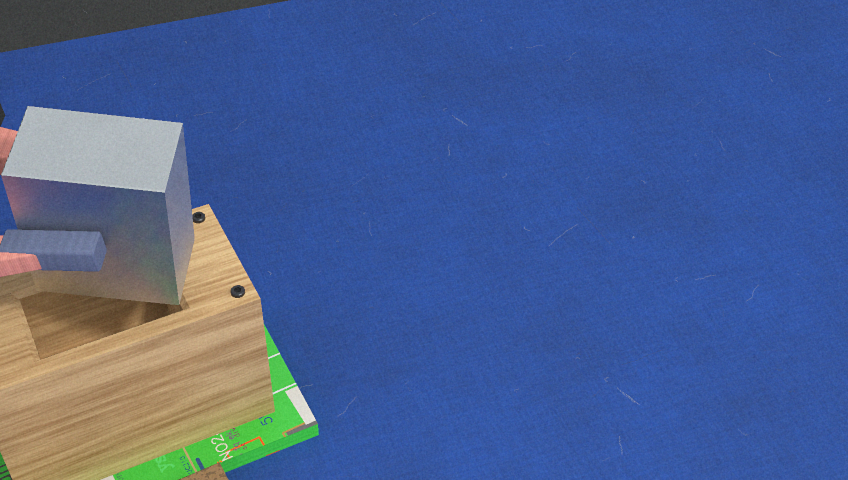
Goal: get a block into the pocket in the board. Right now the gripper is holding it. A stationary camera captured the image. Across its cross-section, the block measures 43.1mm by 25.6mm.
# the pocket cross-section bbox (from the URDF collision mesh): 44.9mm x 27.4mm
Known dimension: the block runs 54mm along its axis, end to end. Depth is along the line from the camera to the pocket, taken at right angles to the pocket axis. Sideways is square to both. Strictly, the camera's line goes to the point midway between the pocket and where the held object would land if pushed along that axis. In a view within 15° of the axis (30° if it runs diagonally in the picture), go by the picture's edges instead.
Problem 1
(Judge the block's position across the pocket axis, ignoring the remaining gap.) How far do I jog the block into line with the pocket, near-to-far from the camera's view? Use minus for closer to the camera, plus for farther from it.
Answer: -1 mm
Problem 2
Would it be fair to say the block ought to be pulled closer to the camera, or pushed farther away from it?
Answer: pulled
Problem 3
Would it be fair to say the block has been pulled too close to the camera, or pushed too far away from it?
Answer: pushed
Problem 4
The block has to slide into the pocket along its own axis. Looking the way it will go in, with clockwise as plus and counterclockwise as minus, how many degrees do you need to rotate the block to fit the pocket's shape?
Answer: -30°
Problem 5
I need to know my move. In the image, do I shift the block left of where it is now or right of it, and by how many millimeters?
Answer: Left of it, 8 mm
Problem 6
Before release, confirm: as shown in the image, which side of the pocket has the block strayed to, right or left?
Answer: Right
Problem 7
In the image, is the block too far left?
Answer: No
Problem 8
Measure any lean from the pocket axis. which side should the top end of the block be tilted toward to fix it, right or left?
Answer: left
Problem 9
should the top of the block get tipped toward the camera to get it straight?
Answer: no
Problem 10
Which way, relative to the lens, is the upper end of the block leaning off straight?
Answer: Toward the lens
